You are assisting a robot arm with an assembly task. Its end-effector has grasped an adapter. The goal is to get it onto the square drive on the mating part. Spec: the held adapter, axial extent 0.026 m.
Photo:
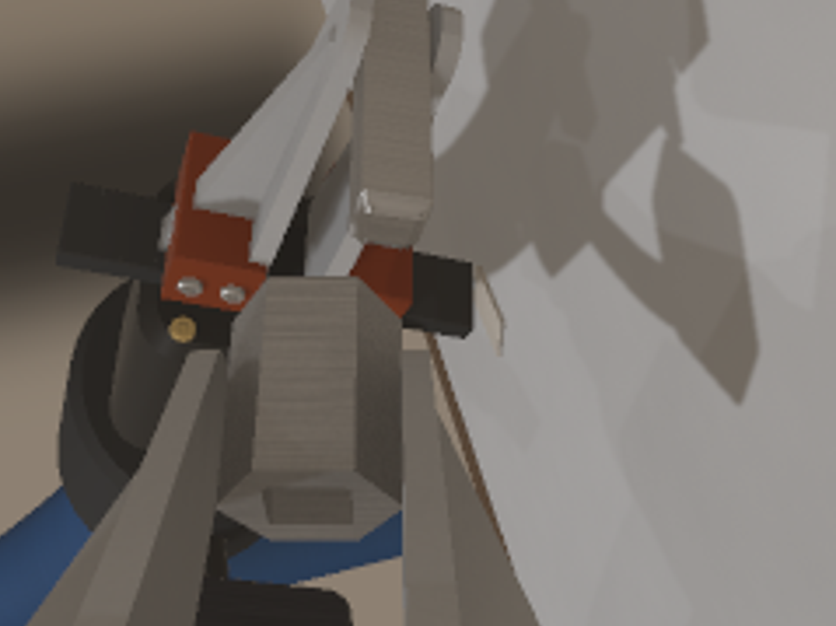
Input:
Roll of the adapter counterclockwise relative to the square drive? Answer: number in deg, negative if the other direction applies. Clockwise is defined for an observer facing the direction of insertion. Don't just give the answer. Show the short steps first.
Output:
Across its leading end, its midline runs from x=238, y=319 to x=397, y=319
Matched to the square drive, that would run from x=238, y=309 to x=395, y=329
So it's rolled about 13° counterclockwise
Final answer: 13
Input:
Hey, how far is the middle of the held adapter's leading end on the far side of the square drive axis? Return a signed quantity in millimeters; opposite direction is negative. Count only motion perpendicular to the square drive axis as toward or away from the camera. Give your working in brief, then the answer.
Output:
Leading end at x=317, y=319, square drive at x=390, y=230
Gap along the axis ≈ 10.4 mm
Pushed straight on, it lands at x=320, y=253
Its miss has a component of 25.3 px farther from the camera
Scale that way ≈ 4.67 px/mm
Offset = 25.3 / 4.67 = 5.4 mm
Final answer: 5.4
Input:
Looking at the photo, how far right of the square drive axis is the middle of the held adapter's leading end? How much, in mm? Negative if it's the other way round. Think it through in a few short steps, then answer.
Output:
Leading end at x=317, y=319, square drive at x=390, y=230
Gap along the axis ≈ 10.4 mm
Pushed straight on, it lands at x=320, y=253
Its miss has a component of 68.8 px left
Scale that way ≈ 7.7 px/mm
Offset = 68.8 / 7.7 = 8.9 mm
Final answer: -8.9
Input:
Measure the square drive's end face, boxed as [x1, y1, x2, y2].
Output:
[354, 207, 427, 252]
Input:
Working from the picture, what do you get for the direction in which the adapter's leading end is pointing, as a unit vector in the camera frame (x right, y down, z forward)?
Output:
[0.01, -0.82, 0.57]
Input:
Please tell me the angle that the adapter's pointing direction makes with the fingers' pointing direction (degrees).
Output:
25
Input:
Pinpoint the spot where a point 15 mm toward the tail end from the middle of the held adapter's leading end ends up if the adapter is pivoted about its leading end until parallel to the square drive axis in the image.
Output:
x=312, y=425
